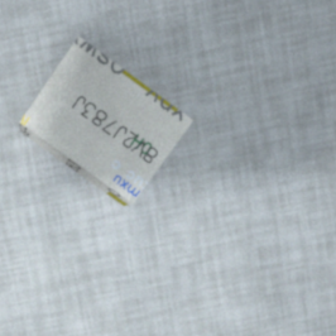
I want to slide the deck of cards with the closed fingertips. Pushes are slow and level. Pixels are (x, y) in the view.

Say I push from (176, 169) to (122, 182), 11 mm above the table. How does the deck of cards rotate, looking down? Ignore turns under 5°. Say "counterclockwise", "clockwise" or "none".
clockwise
